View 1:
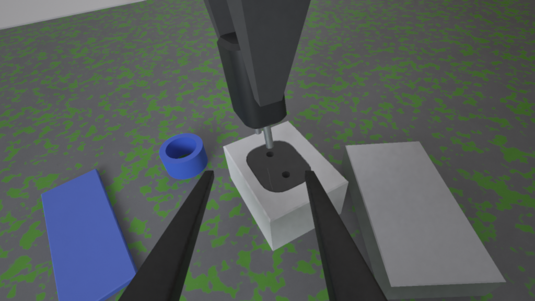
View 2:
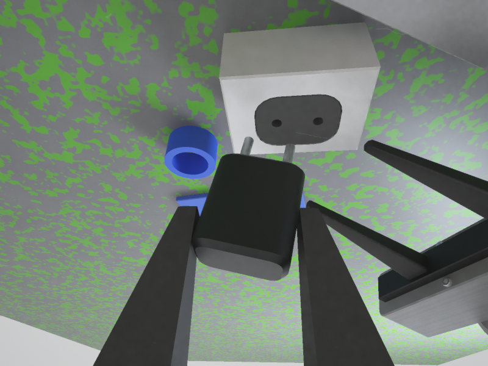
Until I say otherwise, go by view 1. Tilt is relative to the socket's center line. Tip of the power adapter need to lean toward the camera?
No
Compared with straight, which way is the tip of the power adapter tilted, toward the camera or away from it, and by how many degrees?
Toward the camera, 11°
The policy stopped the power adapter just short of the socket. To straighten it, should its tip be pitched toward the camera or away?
Its tip should be pitched away from the camera.
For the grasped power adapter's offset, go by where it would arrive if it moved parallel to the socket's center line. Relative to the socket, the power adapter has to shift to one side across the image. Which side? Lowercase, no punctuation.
right
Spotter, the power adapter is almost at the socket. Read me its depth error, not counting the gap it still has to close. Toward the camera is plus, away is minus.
-10.9 mm
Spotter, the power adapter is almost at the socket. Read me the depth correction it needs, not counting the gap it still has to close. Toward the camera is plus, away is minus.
+10.9 mm
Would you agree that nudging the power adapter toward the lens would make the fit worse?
No
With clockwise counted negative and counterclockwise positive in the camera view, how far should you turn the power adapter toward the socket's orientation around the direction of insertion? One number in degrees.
+5°
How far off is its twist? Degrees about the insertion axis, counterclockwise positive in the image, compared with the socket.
-5
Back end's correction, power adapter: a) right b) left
a
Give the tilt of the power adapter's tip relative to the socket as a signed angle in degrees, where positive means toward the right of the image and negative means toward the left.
+5°
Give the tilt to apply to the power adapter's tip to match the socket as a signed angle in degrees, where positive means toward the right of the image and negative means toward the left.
-5°
